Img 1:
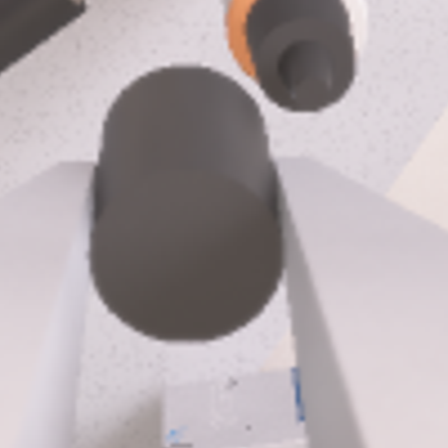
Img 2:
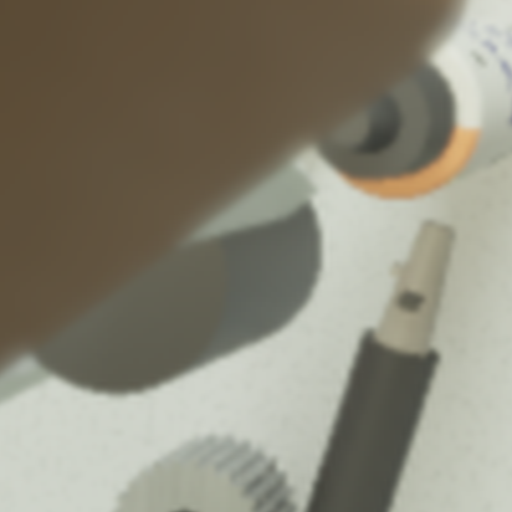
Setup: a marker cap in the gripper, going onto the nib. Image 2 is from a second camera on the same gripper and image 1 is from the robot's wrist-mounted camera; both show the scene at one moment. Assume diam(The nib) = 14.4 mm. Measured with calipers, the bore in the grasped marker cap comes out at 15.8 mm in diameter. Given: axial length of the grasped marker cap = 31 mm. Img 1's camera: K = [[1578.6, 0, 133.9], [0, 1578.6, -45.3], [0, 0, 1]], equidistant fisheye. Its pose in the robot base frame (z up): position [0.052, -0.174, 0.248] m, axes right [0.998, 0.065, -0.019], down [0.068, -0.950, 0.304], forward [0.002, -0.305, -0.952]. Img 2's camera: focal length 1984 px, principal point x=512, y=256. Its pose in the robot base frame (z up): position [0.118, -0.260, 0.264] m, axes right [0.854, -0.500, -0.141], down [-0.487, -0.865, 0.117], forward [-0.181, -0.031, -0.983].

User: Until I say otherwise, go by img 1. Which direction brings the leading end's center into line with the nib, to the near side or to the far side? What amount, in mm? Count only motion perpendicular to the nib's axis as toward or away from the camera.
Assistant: 1.5 mm to the near side

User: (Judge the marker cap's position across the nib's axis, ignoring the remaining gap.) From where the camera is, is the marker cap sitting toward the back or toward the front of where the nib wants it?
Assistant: back

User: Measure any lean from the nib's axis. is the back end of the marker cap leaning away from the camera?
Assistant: no

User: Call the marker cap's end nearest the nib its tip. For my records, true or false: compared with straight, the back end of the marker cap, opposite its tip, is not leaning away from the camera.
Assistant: True

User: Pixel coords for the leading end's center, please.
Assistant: x=184, y=142

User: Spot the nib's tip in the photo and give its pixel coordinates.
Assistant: x=312, y=94

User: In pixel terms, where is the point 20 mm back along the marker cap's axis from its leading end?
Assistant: x=185, y=213

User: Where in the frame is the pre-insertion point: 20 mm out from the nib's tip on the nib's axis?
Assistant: x=327, y=164

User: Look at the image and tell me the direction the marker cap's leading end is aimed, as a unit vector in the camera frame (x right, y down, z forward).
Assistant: [0.02, -0.27, 0.96]

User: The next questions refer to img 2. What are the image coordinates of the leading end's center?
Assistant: x=226, y=246

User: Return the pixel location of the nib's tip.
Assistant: x=348, y=124

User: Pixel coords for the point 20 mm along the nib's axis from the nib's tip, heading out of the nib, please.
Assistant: x=298, y=135

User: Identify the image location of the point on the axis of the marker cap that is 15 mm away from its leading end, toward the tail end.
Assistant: x=175, y=260

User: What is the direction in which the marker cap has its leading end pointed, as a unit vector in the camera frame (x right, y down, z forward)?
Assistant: [0.16, -0.09, 0.98]

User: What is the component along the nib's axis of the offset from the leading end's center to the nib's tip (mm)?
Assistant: 6.1

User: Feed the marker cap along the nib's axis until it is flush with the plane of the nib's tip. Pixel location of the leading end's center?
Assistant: x=243, y=239

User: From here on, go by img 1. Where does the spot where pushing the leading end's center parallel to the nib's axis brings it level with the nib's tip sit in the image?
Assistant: x=183, y=121

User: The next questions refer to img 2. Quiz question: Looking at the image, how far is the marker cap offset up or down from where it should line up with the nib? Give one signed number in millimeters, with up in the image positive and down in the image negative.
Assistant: -7.8 mm

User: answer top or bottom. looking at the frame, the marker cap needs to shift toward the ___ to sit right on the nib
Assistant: top

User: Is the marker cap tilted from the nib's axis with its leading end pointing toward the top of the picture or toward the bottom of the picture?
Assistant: Down
